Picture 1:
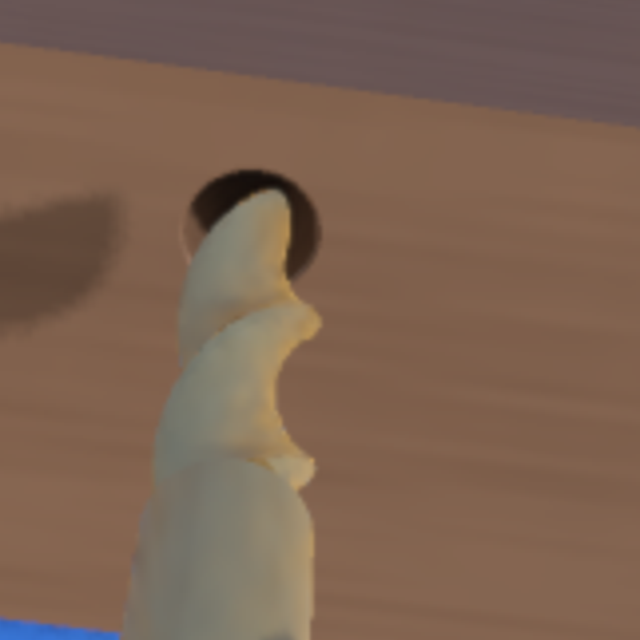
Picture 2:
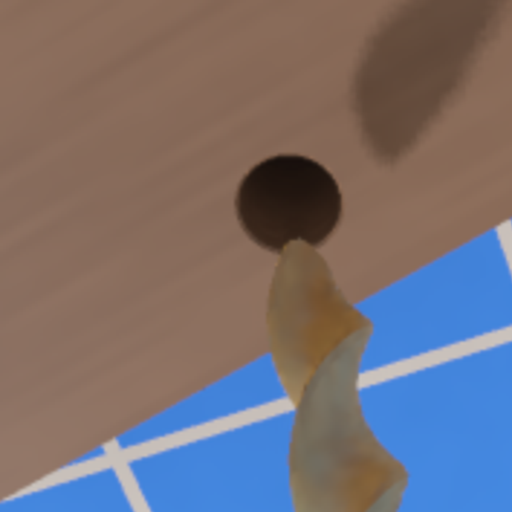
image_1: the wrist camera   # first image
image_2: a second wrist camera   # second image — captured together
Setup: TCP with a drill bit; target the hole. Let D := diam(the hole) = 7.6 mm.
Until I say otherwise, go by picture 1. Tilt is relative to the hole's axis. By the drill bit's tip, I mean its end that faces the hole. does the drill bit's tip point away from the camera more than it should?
yes
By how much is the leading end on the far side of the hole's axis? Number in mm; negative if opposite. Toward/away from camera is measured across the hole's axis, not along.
-3
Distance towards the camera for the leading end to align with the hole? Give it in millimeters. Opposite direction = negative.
-3
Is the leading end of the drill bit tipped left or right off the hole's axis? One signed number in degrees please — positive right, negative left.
+2
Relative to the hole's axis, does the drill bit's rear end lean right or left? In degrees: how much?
left, 2 degrees
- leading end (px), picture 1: [255, 250]
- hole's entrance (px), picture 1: [250, 232]
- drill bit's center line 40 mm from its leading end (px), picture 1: [221, 579]
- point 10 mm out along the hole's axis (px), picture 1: [250, 310]
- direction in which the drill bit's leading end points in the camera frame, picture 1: [0.05, -0.39, 0.92]
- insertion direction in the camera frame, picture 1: [0.02, -0.47, 0.88]
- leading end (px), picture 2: [311, 281]
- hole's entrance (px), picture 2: [290, 204]
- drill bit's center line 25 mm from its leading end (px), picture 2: [348, 476]
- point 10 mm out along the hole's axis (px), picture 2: [288, 261]
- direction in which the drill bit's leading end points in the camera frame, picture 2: [-0.13, -0.58, 0.80]
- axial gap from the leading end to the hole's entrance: 8 mm
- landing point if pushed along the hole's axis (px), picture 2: [311, 233]
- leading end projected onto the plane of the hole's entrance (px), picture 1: [255, 188]
